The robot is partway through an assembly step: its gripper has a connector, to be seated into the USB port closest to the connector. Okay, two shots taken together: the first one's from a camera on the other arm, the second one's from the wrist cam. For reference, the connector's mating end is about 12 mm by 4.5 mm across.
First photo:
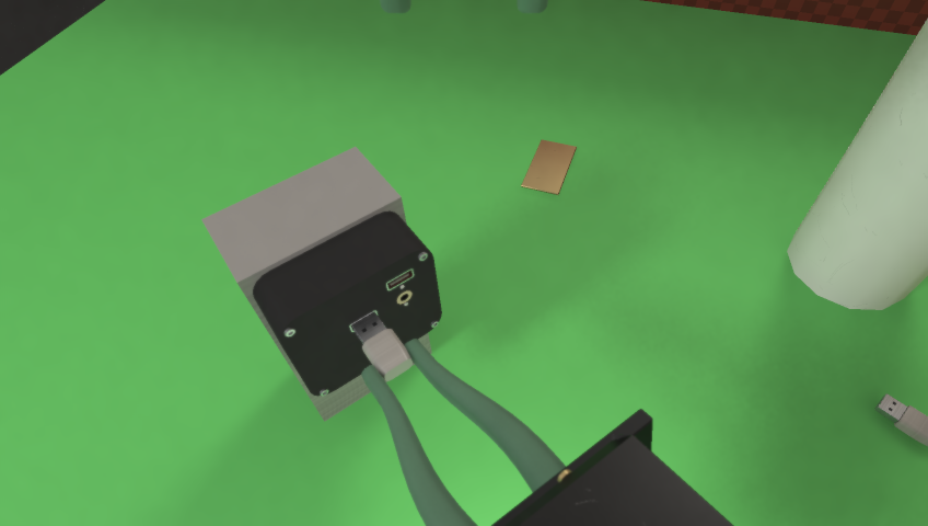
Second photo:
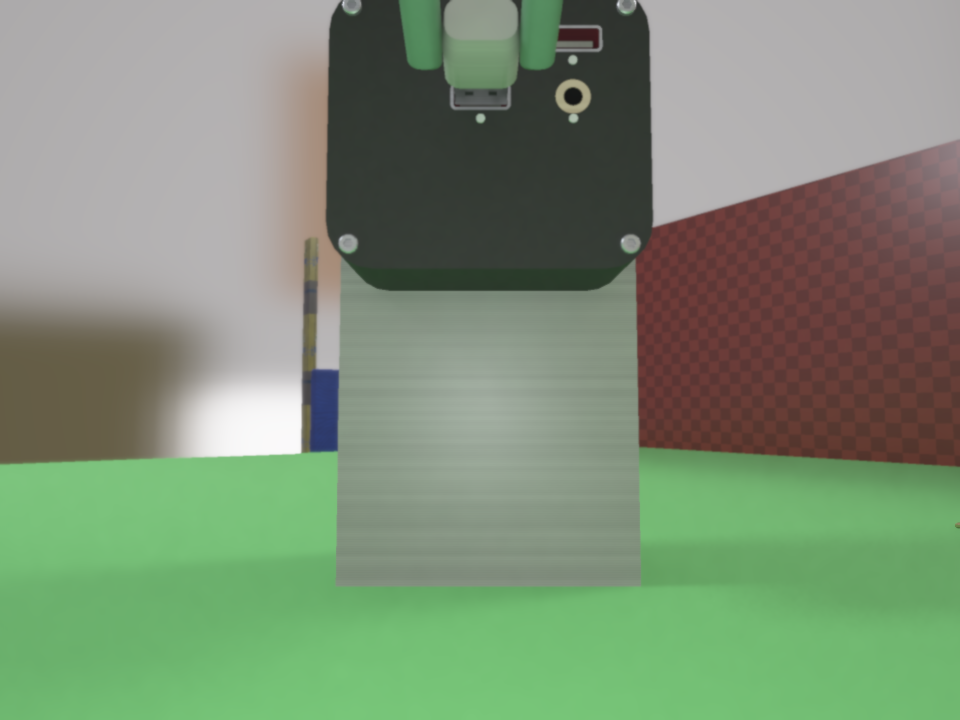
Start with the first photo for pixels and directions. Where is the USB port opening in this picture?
x=364, y=321
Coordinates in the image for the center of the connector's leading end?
x=364, y=321
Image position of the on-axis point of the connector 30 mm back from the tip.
x=398, y=369
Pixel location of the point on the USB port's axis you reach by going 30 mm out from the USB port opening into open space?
x=398, y=369
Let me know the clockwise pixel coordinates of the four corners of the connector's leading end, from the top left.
x=351, y=325, x=374, y=311, x=376, y=317, x=353, y=330
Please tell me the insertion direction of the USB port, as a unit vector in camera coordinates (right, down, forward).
[-0.57, -0.63, 0.52]
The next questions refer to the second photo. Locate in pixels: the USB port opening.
x=480, y=96
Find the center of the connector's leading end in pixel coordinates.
x=481, y=95
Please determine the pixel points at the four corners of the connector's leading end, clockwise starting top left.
x=455, y=86, x=506, y=86, x=506, y=105, x=455, y=105
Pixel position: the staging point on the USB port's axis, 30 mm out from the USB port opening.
x=480, y=20
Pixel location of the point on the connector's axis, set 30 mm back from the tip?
x=481, y=19
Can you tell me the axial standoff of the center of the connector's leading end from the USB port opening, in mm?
0.1 mm
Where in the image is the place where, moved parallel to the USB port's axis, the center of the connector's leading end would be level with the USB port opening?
x=481, y=96
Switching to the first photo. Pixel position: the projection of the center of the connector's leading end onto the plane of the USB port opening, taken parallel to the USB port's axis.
x=364, y=320
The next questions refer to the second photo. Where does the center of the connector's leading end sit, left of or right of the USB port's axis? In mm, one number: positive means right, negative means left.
0.1
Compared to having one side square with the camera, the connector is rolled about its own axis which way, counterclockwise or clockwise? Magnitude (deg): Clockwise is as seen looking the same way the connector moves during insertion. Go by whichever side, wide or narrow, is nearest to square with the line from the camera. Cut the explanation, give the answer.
0°
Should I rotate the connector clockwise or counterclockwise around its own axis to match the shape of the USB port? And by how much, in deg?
0°
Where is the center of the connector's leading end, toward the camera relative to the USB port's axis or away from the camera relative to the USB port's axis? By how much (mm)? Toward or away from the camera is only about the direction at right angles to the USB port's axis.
Away, 0.1 mm
